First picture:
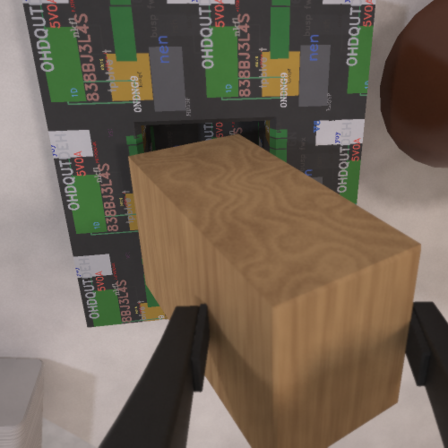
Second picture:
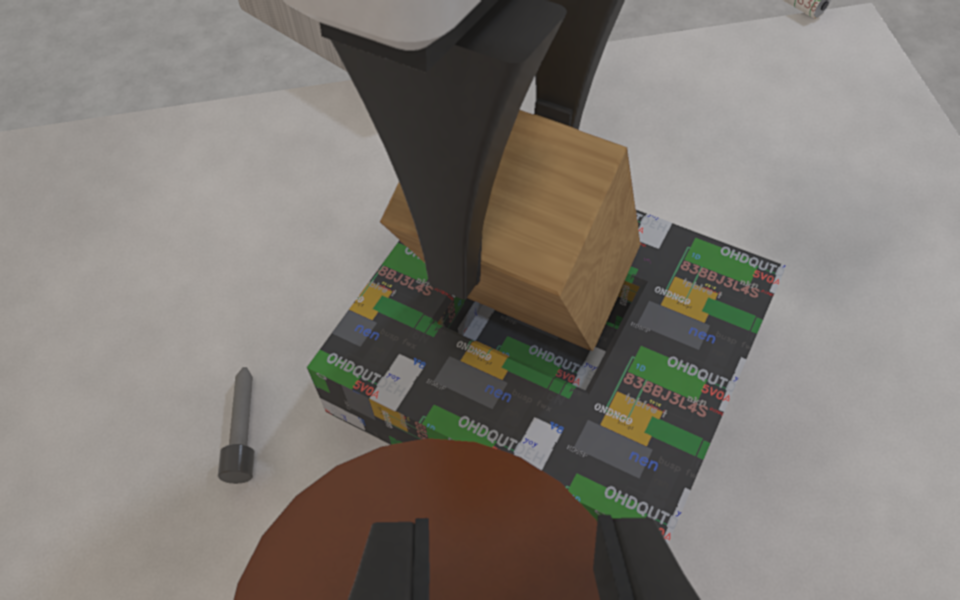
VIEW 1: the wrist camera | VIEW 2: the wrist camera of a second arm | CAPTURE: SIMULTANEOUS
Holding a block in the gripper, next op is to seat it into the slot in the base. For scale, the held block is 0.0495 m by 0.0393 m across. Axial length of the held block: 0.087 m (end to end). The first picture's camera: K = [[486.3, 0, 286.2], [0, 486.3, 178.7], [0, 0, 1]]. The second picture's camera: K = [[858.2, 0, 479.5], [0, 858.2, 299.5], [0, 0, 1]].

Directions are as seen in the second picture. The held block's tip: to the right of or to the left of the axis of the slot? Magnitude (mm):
3 mm right

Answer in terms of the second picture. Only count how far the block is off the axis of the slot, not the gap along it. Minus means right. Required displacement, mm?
3 mm

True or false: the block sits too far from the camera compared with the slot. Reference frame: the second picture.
True

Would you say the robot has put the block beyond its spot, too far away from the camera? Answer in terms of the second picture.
Yes

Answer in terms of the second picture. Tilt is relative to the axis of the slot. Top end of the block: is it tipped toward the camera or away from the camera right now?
toward

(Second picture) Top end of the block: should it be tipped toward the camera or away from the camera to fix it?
away
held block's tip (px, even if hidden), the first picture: [191, 208]
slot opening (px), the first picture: [210, 194]
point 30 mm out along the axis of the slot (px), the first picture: [214, 236]
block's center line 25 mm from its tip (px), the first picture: [222, 239]
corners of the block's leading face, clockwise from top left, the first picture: [130, 157], [235, 135], [239, 248], [146, 280]
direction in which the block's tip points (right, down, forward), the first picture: [-0.55, -0.36, 0.75]
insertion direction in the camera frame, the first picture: [-0.18, -0.42, 0.89]
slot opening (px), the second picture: [539, 301]
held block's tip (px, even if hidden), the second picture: [549, 270]
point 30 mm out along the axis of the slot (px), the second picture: [541, 249]
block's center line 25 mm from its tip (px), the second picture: [538, 251]
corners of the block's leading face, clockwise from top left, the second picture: [509, 196], [637, 245], [591, 348], [464, 294]
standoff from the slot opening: 9 mm
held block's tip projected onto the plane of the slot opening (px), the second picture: [548, 285]
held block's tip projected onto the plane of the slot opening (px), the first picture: [190, 196]

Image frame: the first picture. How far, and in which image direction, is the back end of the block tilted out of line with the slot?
23.1° to the right

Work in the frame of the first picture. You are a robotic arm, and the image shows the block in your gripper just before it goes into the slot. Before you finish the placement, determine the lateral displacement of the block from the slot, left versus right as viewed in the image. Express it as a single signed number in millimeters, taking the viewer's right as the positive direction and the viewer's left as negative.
-7 mm

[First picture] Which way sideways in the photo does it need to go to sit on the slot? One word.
right

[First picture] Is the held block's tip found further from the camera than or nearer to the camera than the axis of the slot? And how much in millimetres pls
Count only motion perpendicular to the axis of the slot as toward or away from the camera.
0 mm
